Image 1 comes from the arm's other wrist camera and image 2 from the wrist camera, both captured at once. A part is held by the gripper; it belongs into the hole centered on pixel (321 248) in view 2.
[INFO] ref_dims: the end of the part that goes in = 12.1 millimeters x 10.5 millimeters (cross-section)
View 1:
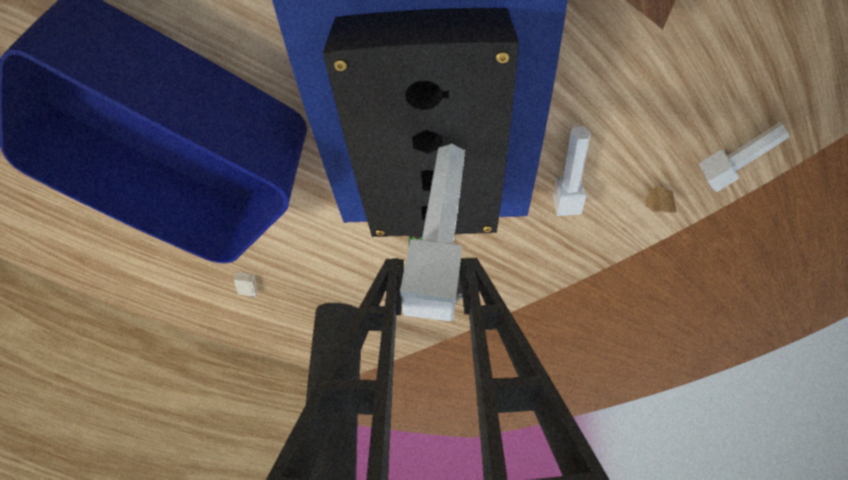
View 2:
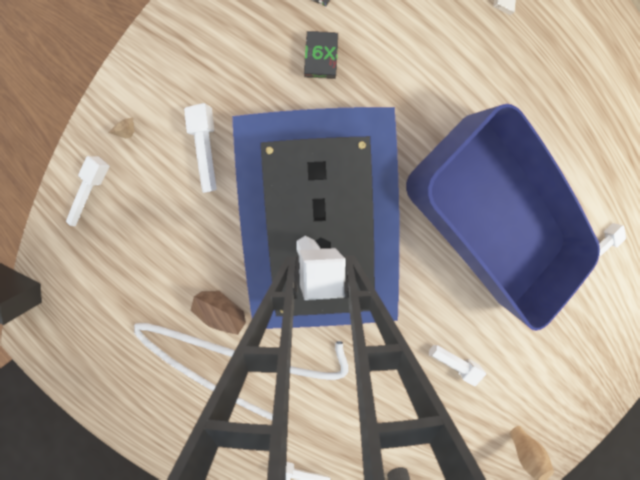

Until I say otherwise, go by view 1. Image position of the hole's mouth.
(427, 142)

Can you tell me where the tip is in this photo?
(451, 154)

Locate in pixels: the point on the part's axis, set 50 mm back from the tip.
(434, 261)

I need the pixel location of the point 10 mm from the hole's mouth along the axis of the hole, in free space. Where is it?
(427, 159)

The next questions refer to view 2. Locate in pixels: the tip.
(305, 245)

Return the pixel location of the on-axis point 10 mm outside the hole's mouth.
(321, 251)

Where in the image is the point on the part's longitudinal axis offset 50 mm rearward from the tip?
(318, 268)

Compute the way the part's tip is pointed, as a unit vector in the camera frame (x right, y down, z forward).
[-0.16, -0.19, 0.97]

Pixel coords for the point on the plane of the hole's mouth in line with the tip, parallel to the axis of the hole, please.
(305, 243)

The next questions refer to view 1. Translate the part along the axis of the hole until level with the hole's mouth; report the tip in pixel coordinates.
(450, 146)

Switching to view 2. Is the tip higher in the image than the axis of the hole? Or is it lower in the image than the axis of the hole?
Higher

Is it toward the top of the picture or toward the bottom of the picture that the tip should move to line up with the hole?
Down

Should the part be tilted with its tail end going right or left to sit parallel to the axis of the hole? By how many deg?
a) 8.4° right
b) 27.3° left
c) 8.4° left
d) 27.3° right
c

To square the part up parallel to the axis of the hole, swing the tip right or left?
Right

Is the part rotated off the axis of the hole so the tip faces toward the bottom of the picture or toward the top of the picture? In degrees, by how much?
Down, 1.0°

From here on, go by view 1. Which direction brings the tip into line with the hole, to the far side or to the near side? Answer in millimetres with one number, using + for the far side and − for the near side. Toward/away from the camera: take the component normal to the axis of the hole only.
-3

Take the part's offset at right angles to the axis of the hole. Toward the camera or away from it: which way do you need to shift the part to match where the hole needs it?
Toward
